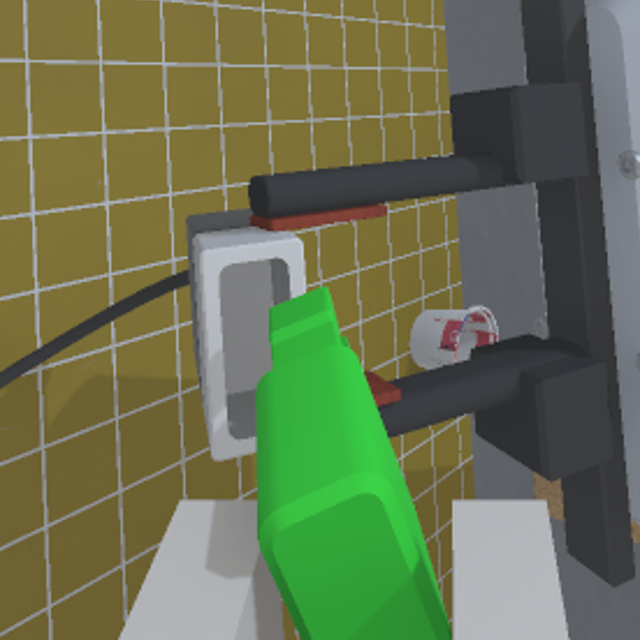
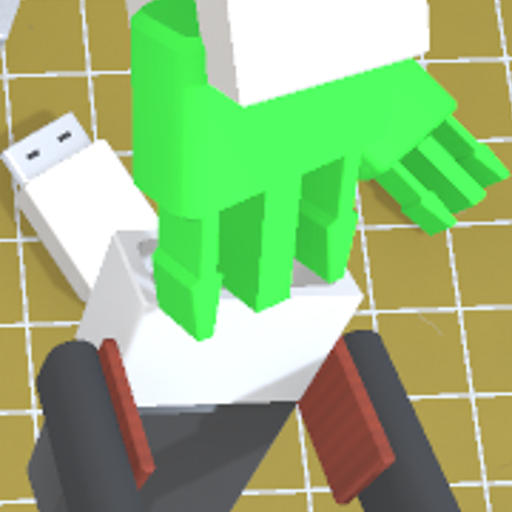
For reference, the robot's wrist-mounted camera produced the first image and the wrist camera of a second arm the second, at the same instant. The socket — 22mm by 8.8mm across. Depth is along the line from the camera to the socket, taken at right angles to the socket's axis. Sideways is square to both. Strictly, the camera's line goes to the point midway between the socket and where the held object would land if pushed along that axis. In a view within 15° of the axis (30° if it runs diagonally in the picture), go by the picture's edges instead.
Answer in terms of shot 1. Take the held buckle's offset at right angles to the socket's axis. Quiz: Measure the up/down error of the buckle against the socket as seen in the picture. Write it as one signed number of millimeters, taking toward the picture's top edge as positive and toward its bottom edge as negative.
-1.5 mm

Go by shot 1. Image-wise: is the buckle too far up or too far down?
Too far down

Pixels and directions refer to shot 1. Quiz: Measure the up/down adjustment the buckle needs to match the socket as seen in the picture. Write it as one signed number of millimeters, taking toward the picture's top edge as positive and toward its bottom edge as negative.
+1.5 mm

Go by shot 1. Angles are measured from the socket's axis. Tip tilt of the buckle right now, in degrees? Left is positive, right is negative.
-6°

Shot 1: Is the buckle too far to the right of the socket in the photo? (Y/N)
Y

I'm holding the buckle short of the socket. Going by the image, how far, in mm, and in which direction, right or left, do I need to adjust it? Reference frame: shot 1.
7.6 mm, left

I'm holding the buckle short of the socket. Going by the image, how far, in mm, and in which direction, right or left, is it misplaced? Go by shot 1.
7.6 mm, right

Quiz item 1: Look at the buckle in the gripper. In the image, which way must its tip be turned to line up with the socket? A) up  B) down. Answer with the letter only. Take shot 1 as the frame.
B

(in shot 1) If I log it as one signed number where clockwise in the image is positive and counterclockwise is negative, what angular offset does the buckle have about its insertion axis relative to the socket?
-17°

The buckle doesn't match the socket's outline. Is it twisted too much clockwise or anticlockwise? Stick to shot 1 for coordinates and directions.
anticlockwise
